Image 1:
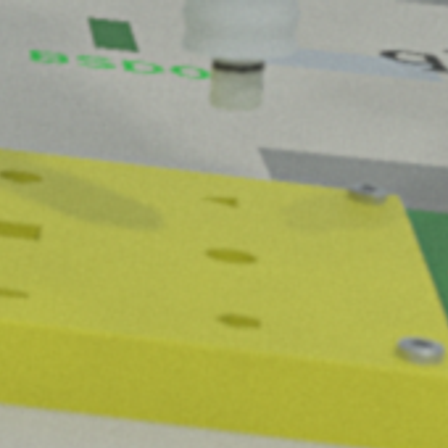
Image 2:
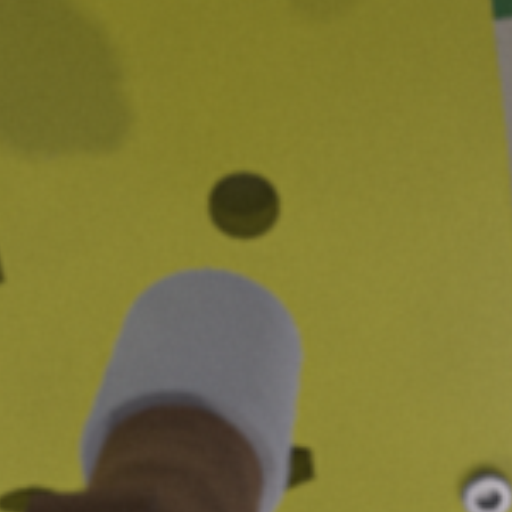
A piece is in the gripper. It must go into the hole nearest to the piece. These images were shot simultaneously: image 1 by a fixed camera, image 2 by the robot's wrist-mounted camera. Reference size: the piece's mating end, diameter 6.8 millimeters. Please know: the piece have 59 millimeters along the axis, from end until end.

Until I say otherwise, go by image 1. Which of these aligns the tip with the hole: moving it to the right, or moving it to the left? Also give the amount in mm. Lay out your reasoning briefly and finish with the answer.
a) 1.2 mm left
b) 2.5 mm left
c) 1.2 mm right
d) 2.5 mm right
Tip at (235, 105), hole at (231, 256)
Gap along the axis ≈ 20.6 mm
Pushed straight in, it lands at (212, 258)
Its miss has a component of 18.5 px to the left
Scale that way ≈ 7.55 px/mm
Offset = 18.5 / 7.55 = 2.5 mm
=> d

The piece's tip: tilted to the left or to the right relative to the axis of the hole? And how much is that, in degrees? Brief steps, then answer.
Tip at (235, 105)
10 mm back along its center line: (240, 27)
If it were straight, that would be at (247, 27)
The difference has a component of 7.0 px to the left
At about 7.86 px/mm, that's 7.0 / 7.86 = 0.9 mm
Its rear end leans asin(0.9 / 10) = 5° that way, so its tip points to the right
=> right, 5 deg

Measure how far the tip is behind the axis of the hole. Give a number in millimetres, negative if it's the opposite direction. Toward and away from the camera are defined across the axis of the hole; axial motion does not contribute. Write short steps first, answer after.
Image 1: tip at (235, 105), hole at (231, 256)
Image 2: tip at (219, 313), hole at (243, 205)
Let g be the gap along the axis, d the offset away from image 1's camera, and s the offset to the right in image 1
s ≈ -2.5 mm
In image 1 it looks 19.2 mm out along the axis: 0.97 g + 0.25 d = 19.2
In image 2 it looks 9.4 mm out along the axis: 0.32 g - 0.94 d - 0.09 s = 9.4
Solving: g = 20.5 mm, d = -2.8 mm
=> -2.8
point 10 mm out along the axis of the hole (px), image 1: (242, 182)
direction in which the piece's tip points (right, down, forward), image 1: [-0.01, 0.91, 0.42]
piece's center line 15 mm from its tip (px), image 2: (199, 396)
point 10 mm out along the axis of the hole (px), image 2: (244, 240)
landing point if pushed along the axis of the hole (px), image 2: (222, 233)
